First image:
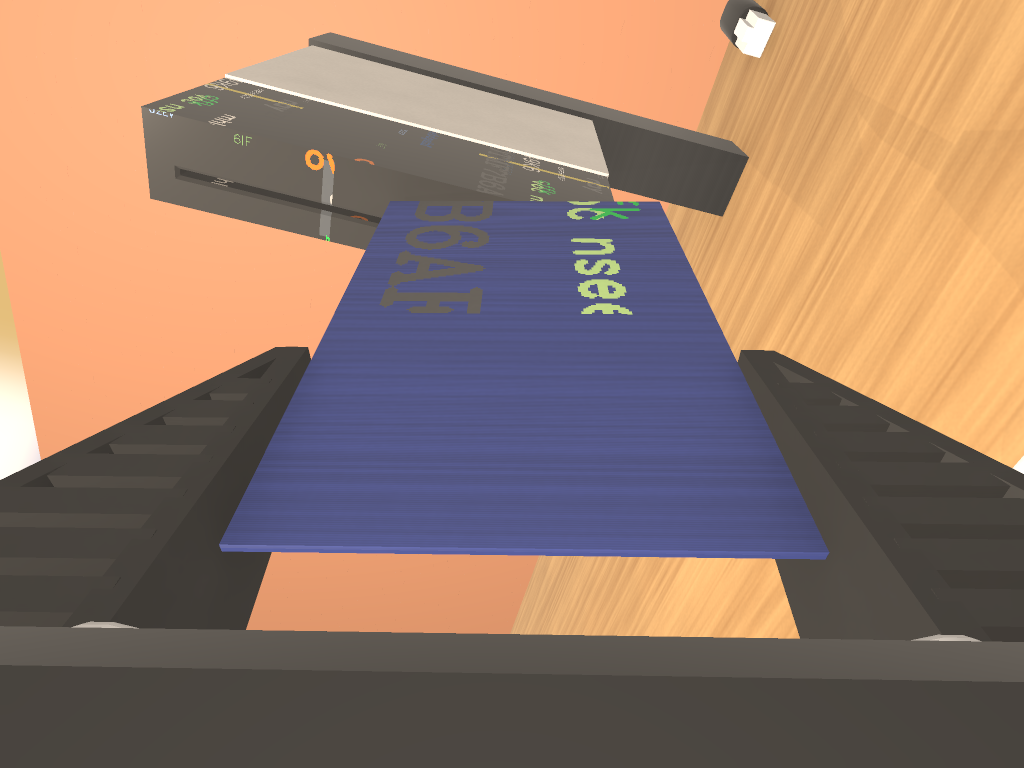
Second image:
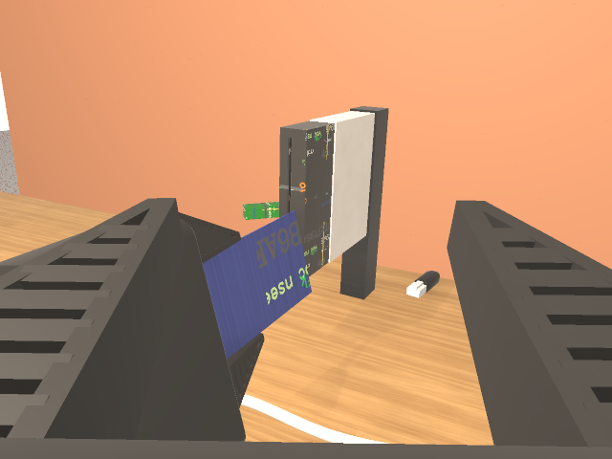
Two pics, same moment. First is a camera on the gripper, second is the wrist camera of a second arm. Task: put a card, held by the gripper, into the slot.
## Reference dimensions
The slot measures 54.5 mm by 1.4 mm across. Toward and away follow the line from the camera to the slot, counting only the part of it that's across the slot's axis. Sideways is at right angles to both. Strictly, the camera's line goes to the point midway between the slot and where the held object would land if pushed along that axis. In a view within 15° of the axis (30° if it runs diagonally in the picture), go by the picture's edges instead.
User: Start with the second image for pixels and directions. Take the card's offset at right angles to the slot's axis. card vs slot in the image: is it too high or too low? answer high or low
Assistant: low

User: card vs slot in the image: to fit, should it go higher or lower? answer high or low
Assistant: high

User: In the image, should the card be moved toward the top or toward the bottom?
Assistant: Top

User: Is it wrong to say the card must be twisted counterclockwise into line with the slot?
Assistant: Yes

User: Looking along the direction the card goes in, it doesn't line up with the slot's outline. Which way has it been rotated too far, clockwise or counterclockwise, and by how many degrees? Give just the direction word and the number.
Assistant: counterclockwise 14

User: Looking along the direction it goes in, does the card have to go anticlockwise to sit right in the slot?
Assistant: No

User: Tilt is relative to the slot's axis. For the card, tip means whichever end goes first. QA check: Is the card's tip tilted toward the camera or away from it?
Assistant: The tip is tilted 3° toward the camera.

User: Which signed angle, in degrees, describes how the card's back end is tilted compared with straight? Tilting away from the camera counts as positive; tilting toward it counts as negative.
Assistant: +3°
